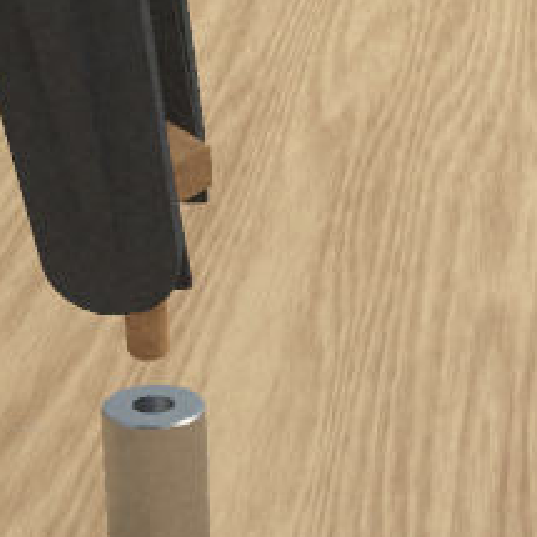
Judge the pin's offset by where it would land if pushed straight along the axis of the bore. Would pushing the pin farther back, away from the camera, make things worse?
No
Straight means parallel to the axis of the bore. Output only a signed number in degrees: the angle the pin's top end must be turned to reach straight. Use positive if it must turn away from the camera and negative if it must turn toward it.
15
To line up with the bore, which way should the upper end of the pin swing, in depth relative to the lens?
Away from the lens
